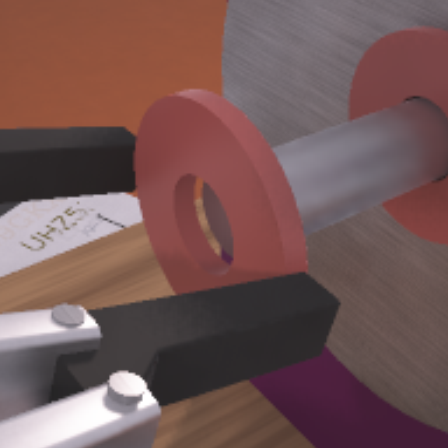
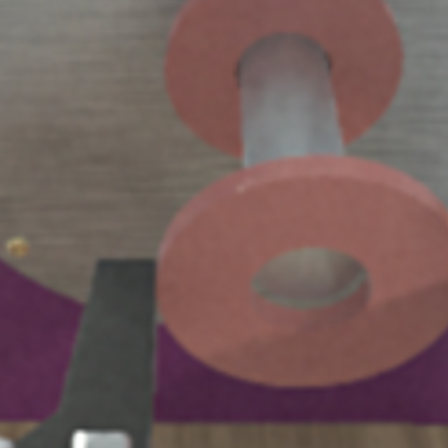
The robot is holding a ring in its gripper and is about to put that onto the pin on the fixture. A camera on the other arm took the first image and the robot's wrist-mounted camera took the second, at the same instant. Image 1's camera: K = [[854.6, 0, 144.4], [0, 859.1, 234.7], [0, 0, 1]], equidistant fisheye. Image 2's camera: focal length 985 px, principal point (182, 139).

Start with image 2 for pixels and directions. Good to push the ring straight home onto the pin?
Yes. It's lined up and straight, so slide it straight on.
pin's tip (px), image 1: (229, 214)
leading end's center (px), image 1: (223, 217)
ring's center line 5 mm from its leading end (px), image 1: (202, 225)
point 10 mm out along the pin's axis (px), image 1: (187, 231)
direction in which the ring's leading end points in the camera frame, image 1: [0.85, -0.32, 0.41]
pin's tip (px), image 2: (307, 262)
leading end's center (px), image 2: (307, 268)
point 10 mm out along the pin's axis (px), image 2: (312, 307)
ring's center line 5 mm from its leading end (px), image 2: (310, 291)
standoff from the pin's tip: 1.4 mm
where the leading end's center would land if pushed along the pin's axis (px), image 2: (307, 262)
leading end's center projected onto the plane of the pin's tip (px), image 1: (229, 214)
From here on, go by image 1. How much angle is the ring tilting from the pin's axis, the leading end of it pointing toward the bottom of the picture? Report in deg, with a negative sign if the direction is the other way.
0
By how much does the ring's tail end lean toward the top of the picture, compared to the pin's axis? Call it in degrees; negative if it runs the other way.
0
